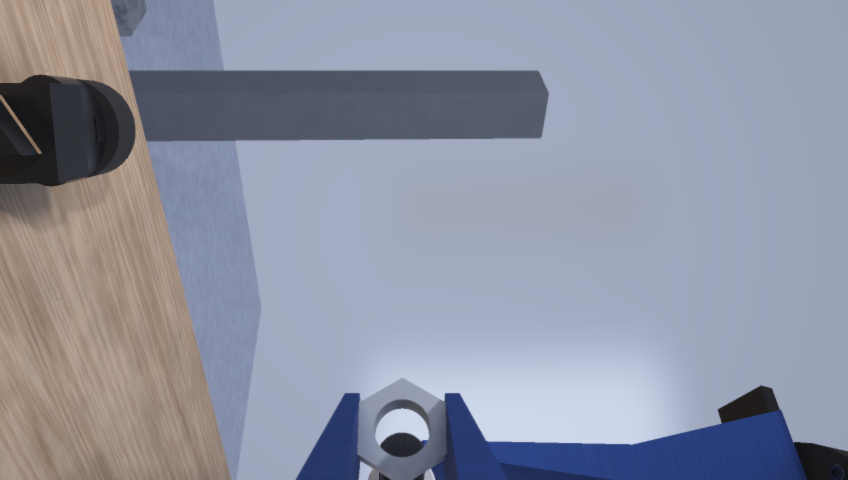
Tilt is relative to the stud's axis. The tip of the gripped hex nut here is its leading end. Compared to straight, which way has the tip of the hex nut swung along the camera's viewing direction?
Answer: Away from the camera

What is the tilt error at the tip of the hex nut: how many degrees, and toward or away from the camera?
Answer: 13.9° away from the camera
